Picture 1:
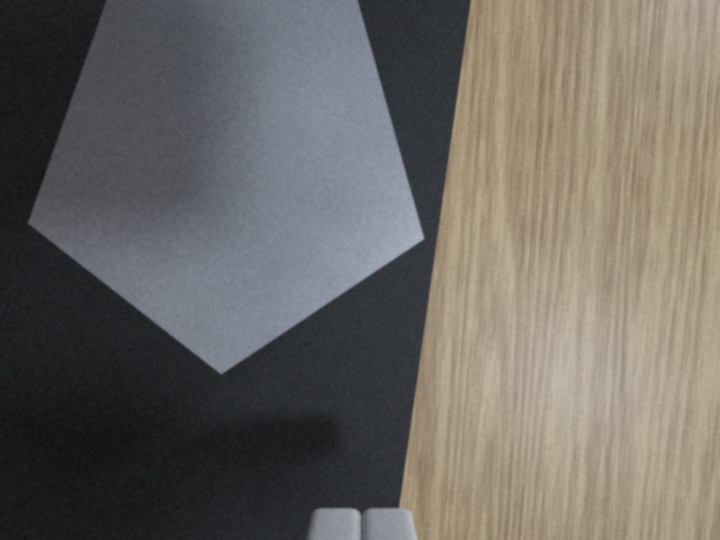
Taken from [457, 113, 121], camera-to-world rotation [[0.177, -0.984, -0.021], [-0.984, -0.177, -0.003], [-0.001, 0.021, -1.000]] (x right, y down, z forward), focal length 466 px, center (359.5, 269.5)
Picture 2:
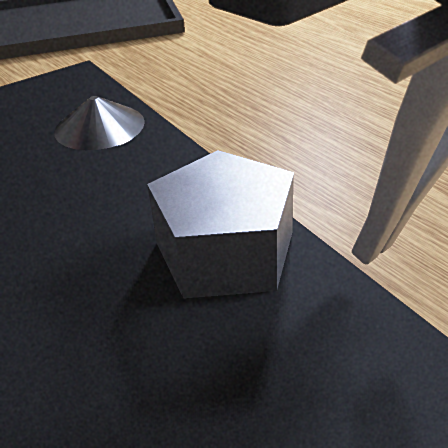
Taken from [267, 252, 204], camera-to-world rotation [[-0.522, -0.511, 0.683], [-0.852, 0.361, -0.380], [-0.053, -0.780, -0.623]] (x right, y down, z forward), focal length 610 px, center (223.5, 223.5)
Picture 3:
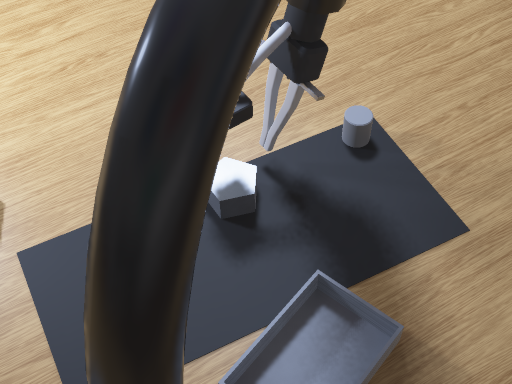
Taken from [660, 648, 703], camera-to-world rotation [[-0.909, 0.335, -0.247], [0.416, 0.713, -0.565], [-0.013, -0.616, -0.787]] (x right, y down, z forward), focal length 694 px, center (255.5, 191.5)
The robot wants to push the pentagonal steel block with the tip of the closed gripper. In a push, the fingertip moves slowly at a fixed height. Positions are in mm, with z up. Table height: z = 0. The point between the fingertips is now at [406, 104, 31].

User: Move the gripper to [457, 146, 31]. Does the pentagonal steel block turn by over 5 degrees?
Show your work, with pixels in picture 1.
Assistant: The push goes from [361, 527] to [193, 230].
In picture 1, it goes mostly up.
The center of mass is at [252, 183]. Projected to the push's height, it's at [238, 173].
The push's line passes left of the center of mass.
Pushing up, left of the center of mass, turns it clockwise.
Answer: Yes.
